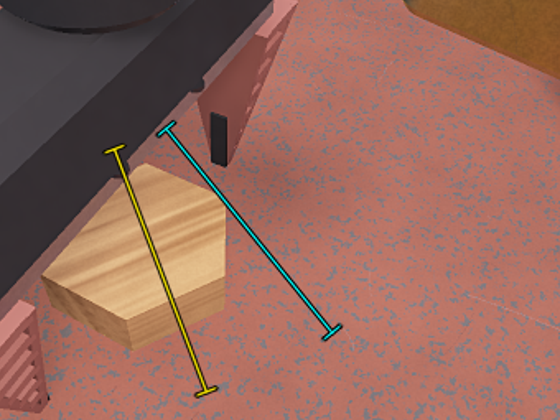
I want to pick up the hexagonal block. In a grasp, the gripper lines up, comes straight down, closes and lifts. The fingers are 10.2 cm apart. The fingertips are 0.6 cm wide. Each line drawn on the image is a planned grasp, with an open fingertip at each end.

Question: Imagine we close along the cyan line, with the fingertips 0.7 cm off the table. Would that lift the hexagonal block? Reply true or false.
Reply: false
